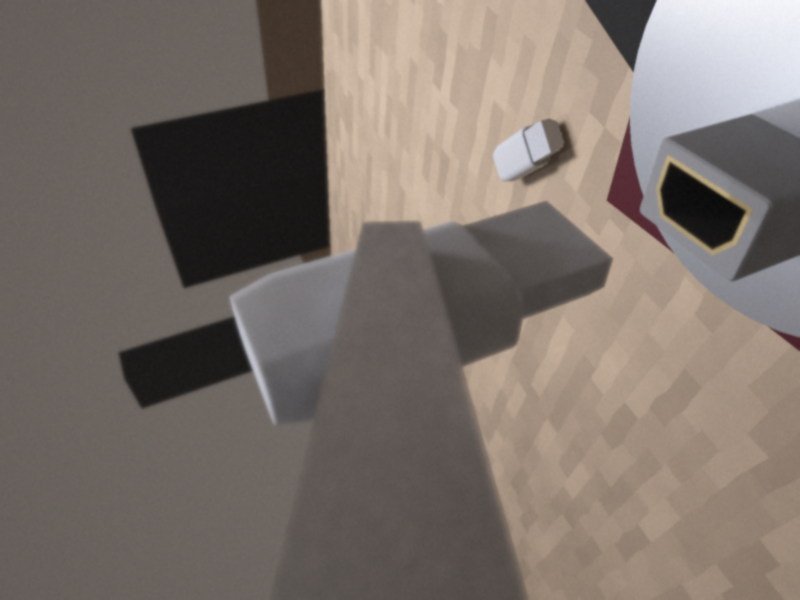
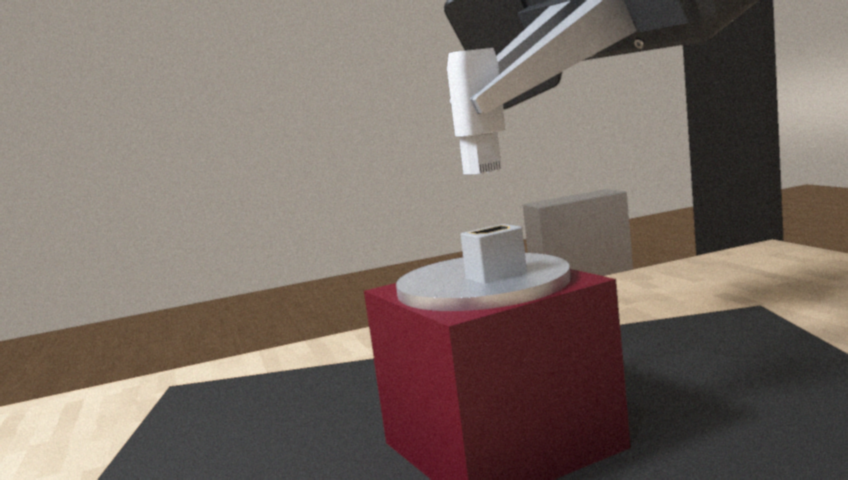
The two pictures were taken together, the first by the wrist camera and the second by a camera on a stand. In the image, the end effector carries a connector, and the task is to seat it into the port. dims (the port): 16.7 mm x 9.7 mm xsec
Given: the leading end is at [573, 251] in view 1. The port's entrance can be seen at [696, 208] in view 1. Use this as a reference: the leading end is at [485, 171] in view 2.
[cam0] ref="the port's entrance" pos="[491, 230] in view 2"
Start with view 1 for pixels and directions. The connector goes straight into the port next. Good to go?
Yes. It's lined up and straight, so slide it straight in.
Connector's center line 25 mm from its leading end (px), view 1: [432, 298]
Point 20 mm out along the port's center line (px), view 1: [603, 239]
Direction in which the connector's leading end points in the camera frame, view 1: [0.90, -0.30, 0.31]
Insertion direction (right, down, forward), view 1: [0.90, -0.30, 0.31]
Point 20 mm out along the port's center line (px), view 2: [486, 185]
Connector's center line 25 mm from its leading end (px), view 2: [478, 114]
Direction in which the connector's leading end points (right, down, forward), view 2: [0.13, 0.98, 0.18]
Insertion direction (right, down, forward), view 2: [0.13, 0.97, 0.18]
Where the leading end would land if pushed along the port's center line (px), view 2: [491, 229]
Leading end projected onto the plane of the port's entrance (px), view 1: [697, 209]
